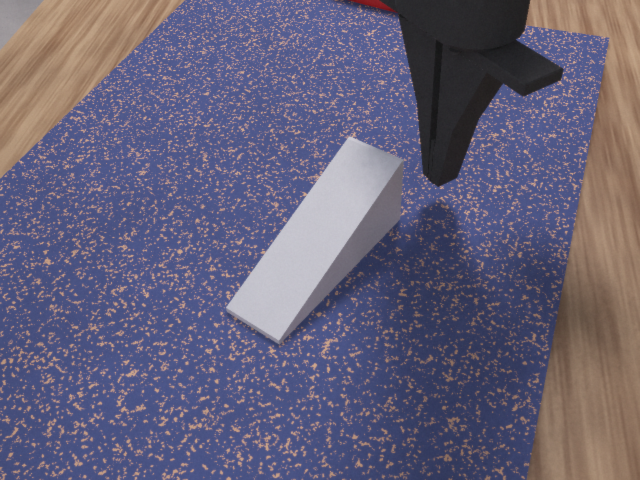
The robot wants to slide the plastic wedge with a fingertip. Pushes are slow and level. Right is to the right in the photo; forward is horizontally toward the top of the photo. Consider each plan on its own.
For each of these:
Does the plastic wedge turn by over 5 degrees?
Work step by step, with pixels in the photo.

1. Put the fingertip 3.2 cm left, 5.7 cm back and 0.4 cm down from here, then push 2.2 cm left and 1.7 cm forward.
Center of mass: (334, 226)
Path: (383, 266) to (334, 240)
Looking along the push, its line passes 0.5 cm left of the center of mass.
Pushing on the left turns it clockwise.
Answer: Yes.

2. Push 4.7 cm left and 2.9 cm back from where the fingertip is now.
Center of mass: (334, 226)
Path: (439, 177) to (350, 219)
The line of the push goes through the center of mass.
That leaves almost no lever to turn it.
Answer: No.

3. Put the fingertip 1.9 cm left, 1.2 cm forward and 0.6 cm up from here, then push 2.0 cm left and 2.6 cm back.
Center of mass: (334, 226)
Path: (400, 154) to (365, 188)
The line of the push goes through the center of mass.
That leaves almost no lever to turn it.
Answer: No.

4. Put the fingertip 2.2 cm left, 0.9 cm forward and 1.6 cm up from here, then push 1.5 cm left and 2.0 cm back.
Center of mass: (334, 226)
Path: (397, 143) to (369, 170)
The line of the push goes through the center of mass.
That leaves almost no lever to turn it.
Answer: No.

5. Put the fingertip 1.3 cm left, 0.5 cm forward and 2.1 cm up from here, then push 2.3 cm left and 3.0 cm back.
Center of mass: (334, 226)
Path: (416, 139) to (373, 180)
Looking along the push, its line passes 1.0 cm left of the center of mass.
Pushing on the left turns it clockwise.
Answer: Yes.

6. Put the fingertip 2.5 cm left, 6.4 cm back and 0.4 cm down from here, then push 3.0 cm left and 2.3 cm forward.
Center of mass: (334, 226)
Path: (400, 278) to (334, 243)
Looking along the push, its line passes 0.6 cm left of the center of mass.
Pushing on the left turns it clockwise.
Answer: Yes.
